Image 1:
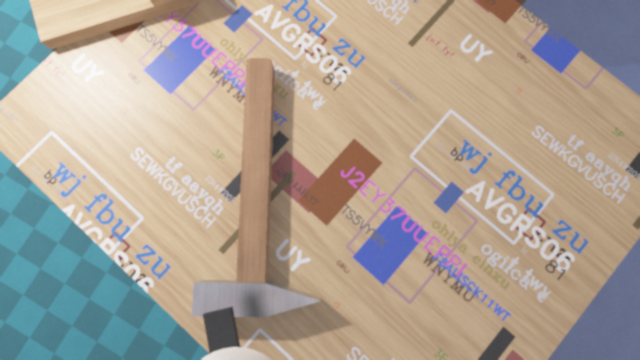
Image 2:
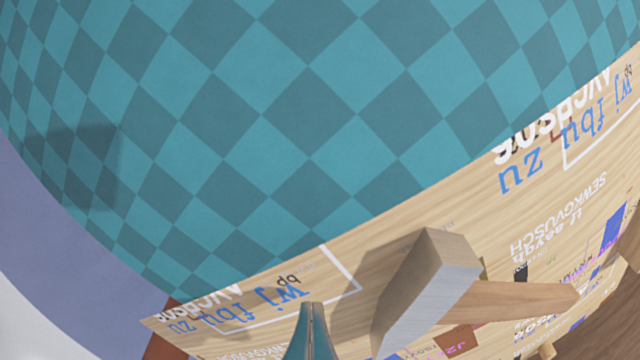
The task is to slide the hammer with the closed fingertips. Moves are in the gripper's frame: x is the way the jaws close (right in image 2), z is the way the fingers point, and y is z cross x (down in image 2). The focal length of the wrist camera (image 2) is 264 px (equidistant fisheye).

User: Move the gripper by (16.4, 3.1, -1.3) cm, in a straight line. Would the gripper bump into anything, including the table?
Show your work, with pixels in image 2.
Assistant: Path of the gripper's tip: (311, 304) to (546, 316)
Height above the table: 1.6 cm to 2.9 cm
After 3.4 cm, a finger hits the hammer at (392, 326).
Answer: Yes.

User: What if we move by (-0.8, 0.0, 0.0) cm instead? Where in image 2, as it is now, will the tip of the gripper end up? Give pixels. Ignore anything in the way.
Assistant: (295, 304)

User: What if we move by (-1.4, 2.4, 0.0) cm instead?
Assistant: (284, 328)

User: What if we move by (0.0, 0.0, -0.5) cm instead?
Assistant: (311, 313)

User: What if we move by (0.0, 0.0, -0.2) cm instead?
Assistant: (311, 307)

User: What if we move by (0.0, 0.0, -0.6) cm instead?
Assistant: (311, 315)

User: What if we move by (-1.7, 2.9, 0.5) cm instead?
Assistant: (281, 324)
